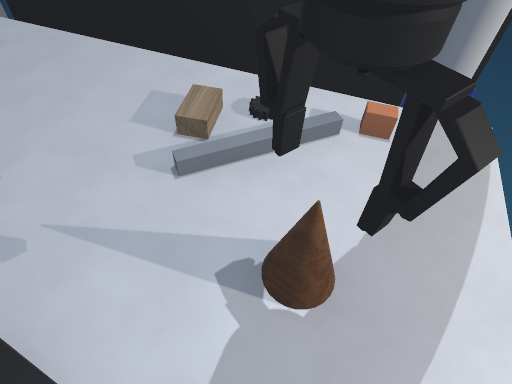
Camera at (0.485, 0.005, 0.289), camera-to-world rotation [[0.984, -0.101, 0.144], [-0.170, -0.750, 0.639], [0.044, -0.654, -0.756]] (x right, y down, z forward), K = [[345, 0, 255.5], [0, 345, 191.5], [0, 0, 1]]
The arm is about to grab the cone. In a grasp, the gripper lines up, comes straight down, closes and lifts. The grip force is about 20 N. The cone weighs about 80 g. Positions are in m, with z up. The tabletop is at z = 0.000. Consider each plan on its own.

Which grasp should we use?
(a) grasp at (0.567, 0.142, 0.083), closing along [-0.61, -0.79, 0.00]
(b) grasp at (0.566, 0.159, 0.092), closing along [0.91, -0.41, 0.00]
(a)

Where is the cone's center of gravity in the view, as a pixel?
(302, 258)

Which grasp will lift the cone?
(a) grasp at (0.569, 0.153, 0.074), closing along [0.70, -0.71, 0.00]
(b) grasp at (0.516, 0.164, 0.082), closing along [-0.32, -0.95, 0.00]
(a)

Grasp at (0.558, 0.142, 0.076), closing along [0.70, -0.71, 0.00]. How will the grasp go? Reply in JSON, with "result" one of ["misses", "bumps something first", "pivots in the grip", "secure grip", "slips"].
{"result": "secure grip"}

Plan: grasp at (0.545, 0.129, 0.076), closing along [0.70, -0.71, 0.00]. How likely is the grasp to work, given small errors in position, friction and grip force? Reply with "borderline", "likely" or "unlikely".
unlikely
